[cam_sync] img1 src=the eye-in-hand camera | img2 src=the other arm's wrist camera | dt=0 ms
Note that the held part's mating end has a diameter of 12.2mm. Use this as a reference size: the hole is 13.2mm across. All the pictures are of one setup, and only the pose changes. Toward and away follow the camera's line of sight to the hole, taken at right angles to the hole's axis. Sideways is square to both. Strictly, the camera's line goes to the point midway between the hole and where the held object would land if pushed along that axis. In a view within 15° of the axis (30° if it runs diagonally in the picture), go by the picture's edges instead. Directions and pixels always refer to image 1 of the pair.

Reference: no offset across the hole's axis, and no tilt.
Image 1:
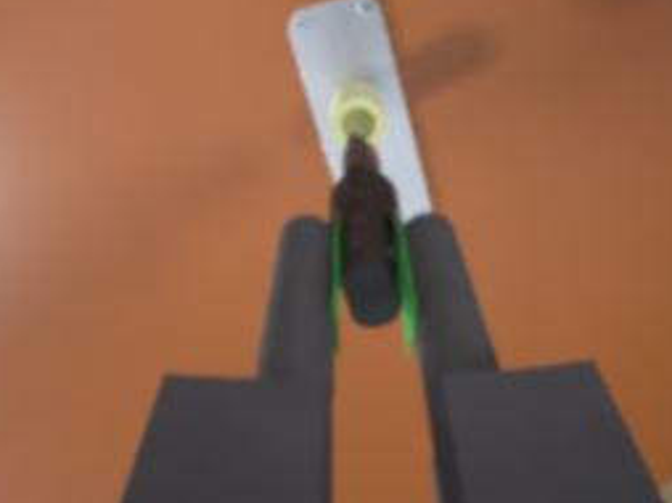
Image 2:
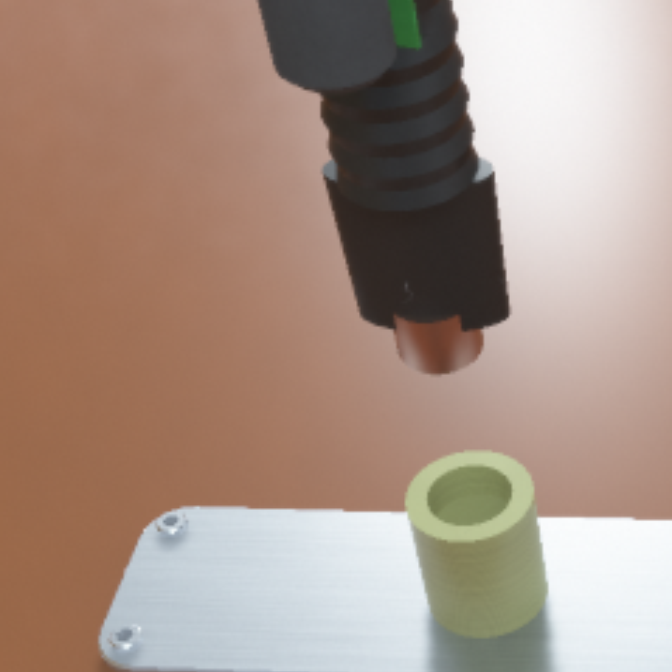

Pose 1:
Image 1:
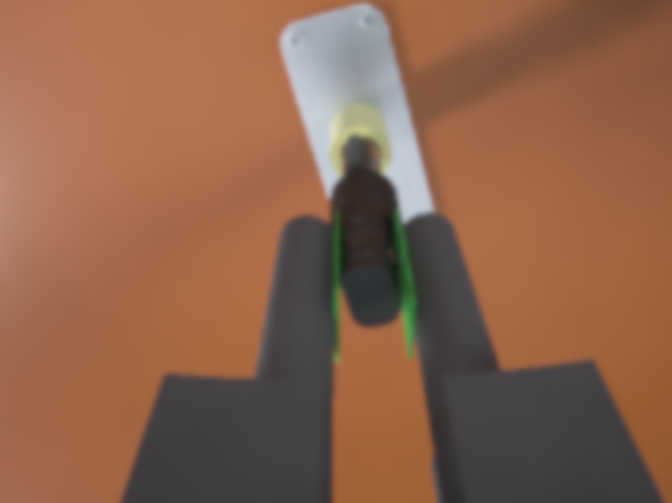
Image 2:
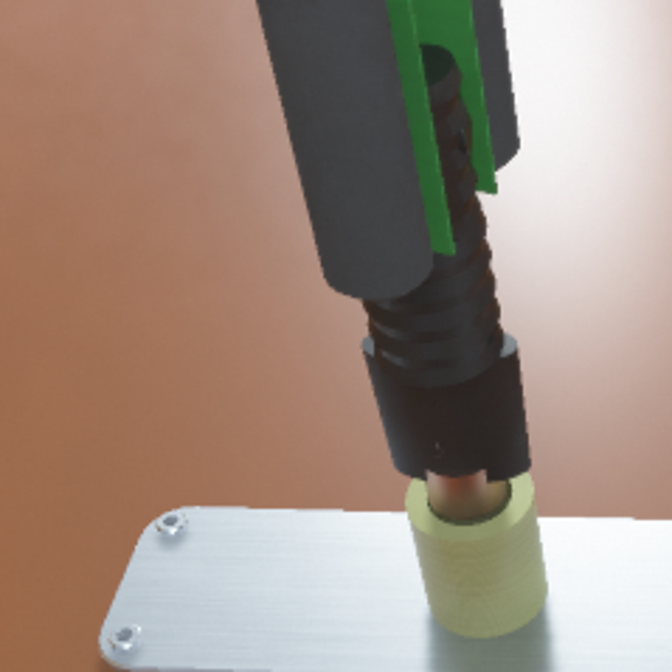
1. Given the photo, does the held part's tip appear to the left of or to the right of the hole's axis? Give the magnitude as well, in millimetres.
Left, 0.1 mm
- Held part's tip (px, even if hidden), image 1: (360, 156)

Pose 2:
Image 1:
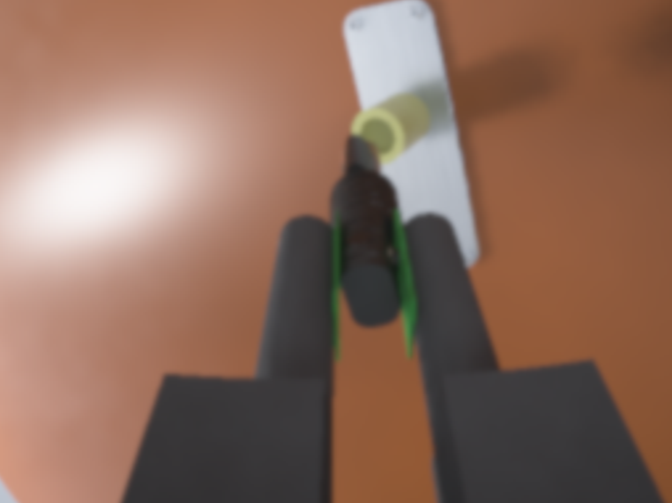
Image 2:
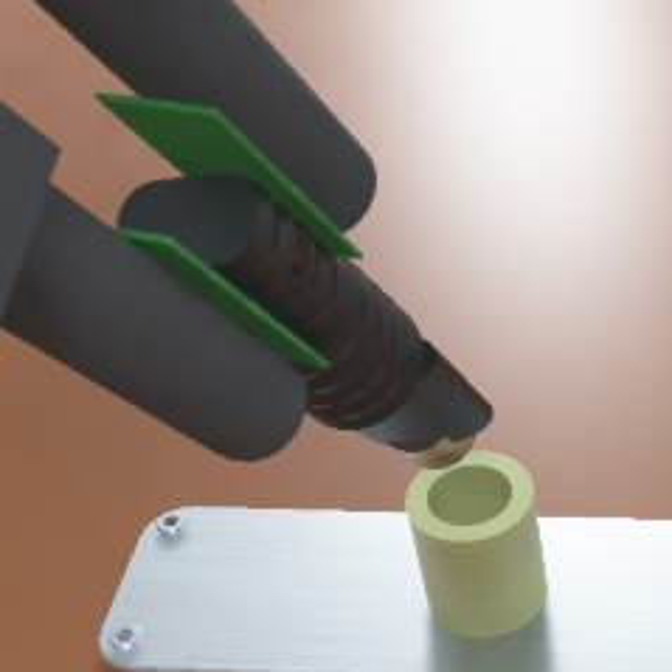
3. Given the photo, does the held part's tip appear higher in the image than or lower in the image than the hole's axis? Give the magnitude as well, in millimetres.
Lower, 2.5 mm
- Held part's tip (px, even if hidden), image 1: (360, 156)
